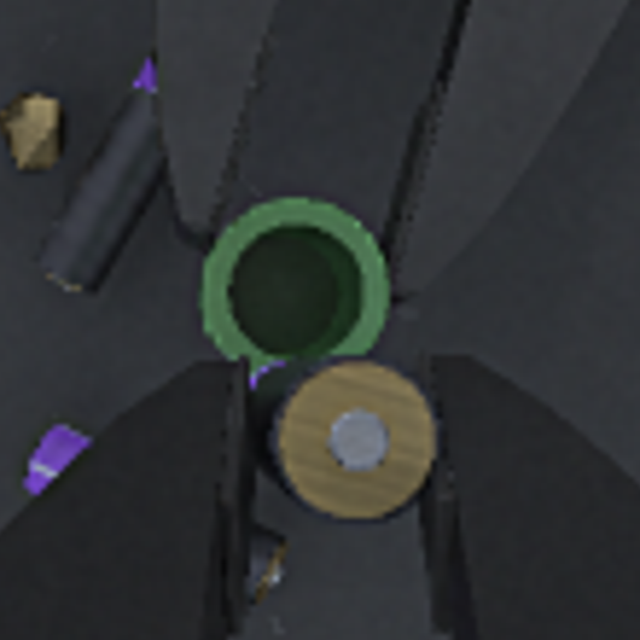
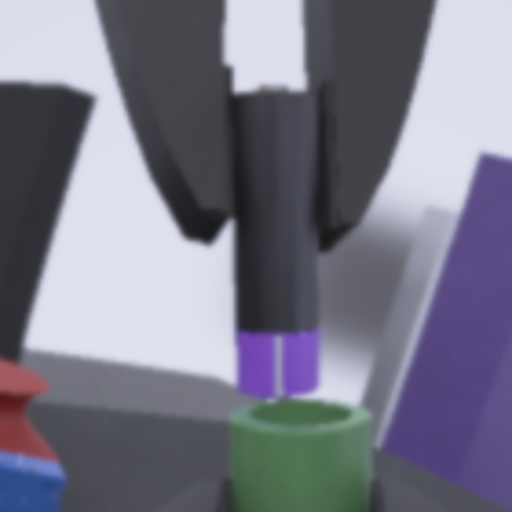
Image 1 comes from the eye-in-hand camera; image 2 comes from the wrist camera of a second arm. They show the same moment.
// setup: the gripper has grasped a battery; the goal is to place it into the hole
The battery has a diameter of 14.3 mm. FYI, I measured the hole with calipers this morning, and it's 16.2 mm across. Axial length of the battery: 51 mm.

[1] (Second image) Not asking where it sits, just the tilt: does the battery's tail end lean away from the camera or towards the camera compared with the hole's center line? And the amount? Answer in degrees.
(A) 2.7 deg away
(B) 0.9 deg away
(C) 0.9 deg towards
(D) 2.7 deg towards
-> D

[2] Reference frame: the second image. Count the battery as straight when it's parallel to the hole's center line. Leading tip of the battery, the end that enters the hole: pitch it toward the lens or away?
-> Toward the lens

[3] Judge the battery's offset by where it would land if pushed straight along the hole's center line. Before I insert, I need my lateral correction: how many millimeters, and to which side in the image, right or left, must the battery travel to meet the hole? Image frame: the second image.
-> 4 mm, right

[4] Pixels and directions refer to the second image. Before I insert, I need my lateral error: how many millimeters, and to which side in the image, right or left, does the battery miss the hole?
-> 4 mm, left

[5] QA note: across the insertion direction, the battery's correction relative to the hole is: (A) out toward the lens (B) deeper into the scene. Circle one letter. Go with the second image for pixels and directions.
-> A

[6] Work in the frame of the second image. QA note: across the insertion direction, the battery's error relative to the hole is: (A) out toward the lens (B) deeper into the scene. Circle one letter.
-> B

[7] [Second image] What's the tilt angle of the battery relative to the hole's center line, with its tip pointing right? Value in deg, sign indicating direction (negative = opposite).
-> 0.7

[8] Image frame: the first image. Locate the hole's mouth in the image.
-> (296, 292)

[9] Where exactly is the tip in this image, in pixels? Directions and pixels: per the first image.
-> (293, 420)

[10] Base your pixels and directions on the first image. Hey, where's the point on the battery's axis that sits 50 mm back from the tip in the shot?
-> (358, 440)

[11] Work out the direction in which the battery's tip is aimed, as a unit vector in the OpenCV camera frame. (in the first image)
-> [-0.11, 0.03, 0.99]

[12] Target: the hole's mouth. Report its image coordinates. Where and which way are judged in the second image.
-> (300, 413)

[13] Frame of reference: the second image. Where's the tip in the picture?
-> (278, 388)

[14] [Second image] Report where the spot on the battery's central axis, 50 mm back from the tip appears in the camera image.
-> (272, 92)

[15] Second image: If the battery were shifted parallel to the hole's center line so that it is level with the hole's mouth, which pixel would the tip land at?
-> (278, 393)

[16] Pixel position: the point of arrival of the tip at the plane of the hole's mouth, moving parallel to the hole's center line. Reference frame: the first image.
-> (293, 420)

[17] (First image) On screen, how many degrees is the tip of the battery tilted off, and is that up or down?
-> 2.4°, down

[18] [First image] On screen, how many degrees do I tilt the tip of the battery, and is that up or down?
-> 2.4°, up
